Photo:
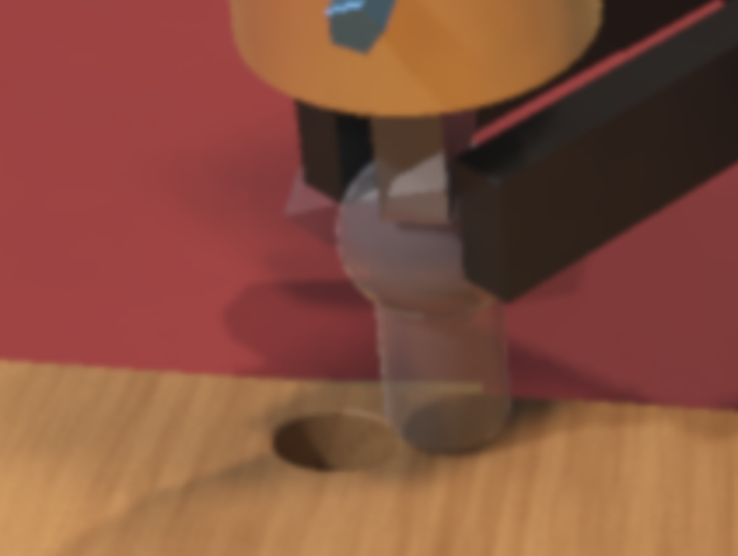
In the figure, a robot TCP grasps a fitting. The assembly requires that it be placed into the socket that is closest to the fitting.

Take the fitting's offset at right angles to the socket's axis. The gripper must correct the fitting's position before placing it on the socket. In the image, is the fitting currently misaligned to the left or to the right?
To the right
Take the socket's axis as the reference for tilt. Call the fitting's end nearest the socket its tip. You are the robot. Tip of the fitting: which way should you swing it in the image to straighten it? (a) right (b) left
b
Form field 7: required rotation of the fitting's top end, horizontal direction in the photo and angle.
Right, 5°
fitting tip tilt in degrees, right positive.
5
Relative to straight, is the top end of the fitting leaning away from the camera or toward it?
It leans 11 degrees toward the camera.
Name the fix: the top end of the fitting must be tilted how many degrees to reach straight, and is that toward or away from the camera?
11 degrees away from the camera
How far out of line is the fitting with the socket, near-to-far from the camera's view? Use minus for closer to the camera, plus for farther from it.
+2 mm
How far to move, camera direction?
2 mm toward the camera.
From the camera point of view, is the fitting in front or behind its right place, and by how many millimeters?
Behind, 2 mm
